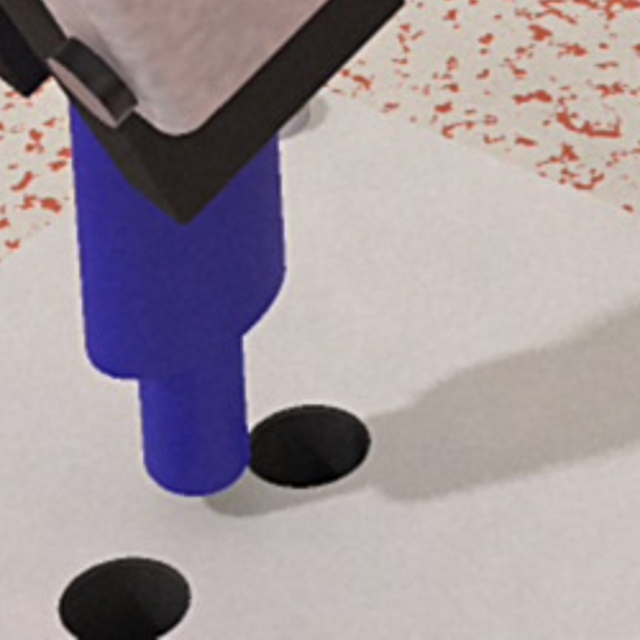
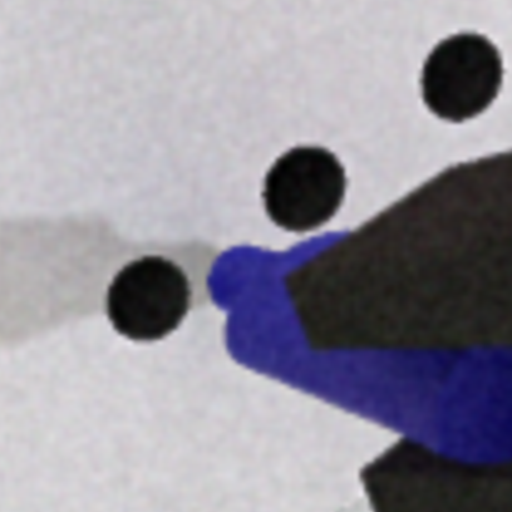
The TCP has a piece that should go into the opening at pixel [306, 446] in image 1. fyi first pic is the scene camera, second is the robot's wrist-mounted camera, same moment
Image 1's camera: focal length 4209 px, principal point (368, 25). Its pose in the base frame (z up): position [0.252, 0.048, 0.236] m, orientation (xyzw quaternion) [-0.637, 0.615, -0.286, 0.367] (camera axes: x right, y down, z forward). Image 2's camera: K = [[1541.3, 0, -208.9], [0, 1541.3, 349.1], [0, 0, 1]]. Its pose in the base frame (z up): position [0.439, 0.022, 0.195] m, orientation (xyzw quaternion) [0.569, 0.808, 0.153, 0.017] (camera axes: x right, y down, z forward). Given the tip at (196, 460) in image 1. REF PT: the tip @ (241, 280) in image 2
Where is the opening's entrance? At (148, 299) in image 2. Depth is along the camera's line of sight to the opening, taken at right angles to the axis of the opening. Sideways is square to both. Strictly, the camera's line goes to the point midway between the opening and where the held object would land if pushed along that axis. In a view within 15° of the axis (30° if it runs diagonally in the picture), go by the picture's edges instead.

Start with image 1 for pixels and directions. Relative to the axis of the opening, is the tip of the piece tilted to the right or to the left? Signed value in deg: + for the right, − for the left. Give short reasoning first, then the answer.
Tip at (196, 460)
10 mm back along its center line: (189, 343)
If it were straight, that would be at (178, 334)
The difference has a component of 9.7 px to the right
At about 16.63 px/mm, that's 9.7 / 16.63 = 0.6 mm
Its tail end leans asin(0.6 / 10) = 3° that way, so its tip points to the left
=> -3
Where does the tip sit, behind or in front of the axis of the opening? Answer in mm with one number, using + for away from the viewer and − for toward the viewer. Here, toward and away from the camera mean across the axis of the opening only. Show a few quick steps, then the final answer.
Image 1: tip at (196, 460), opening at (306, 446)
Image 2: tip at (241, 280), opening at (148, 299)
Let g be the gap along the axis, d the offset away from image 1's camera, and s the offset to the right in image 1
s ≈ -6.9 mm
In image 1 it looks 0.0 mm out along the axis: 0.77 g + 0.64 d + 0.01 s = 0.0
In image 2 it looks -5.9 mm across the axis (down is positive): 0.92 d + 0.39 s = -5.9
Solving: g = 3.0 mm, d = -3.5 mm
=> -3.5
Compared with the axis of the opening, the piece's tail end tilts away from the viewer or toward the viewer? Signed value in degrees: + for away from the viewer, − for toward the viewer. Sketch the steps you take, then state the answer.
Tip at (196, 460)
10 mm back along its center line: (189, 343)
If it were straight, that would be at (178, 334)
The difference has a component of 9.4 px toward the viewer
At about 10.34 px/mm, that's 9.4 / 10.34 = 0.9 mm
Its tail end leans asin(0.9 / 10) = 5° that way, so its tip points away from the viewer
=> -5
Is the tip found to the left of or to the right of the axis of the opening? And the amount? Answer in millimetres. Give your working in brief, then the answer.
Tip at (196, 460), opening at (306, 446)
Gap along the axis ≈ 3.0 mm
Pushed straight in, it lands at (201, 497)
Its miss has a component of 110.8 px to the left
Scale that way ≈ 16.03 px/mm
Offset = 110.8 / 16.03 = 6.9 mm
=> Left, 6.9 mm
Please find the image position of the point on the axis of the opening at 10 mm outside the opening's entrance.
(291, 321)
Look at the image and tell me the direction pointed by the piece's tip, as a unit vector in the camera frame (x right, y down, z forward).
[0.02, 0.77, 0.64]
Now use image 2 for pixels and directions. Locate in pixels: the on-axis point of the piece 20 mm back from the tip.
(342, 312)
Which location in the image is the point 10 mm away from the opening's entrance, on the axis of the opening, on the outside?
(191, 327)
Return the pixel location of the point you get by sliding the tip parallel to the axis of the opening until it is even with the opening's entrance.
(227, 272)
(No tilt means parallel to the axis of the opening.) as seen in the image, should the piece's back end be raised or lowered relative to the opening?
it should be lowered.
